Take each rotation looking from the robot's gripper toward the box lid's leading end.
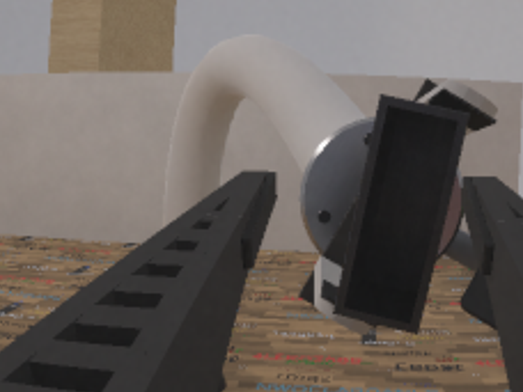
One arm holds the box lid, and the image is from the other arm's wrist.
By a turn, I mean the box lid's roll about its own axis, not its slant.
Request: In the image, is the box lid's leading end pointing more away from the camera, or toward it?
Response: Toward
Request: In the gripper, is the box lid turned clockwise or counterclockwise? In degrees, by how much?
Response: Clockwise, 17 degrees
